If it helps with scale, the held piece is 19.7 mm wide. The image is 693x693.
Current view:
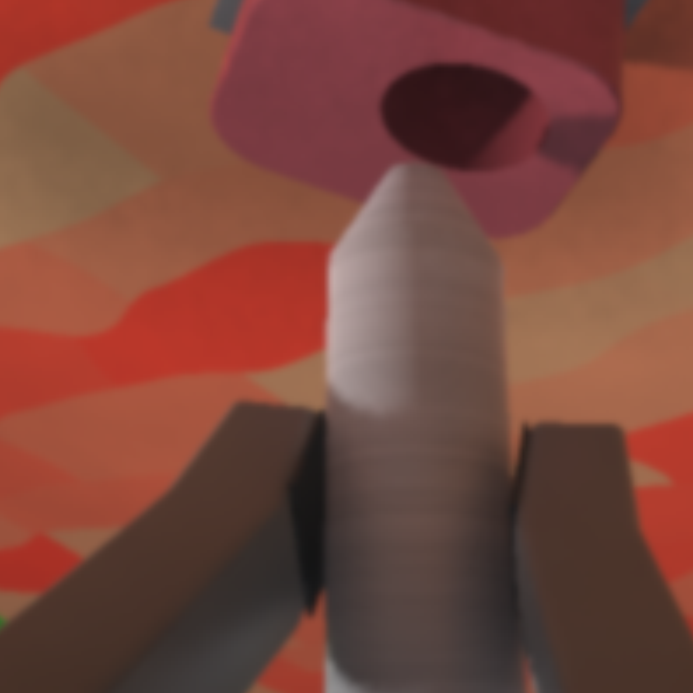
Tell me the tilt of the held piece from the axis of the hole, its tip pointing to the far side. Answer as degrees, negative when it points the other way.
-9
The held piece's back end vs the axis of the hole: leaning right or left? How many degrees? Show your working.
Tip at [416, 177]
50 mm back along its center line: [422, 585]
If it were straight, that would be at [357, 559]
The difference has a component of 67.8 px right
At about 10.21 px/mm, that's 67.8 / 10.21 = 6.6 mm
Its back end leans asin(6.6 / 50) = 8° that way, so its tip points left
Answer: 8° right
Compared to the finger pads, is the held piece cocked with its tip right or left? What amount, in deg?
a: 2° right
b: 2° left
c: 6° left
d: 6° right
c
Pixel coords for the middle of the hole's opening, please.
[464, 119]
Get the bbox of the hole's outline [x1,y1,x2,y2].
[380, 62, 549, 171]
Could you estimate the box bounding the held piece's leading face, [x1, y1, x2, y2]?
[387, 163, 445, 190]
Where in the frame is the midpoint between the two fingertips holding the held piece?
[428, 483]
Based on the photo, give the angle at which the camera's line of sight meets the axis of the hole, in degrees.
50
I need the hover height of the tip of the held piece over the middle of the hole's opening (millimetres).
9.6
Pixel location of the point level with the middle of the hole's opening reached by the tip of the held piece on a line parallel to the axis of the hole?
[426, 117]
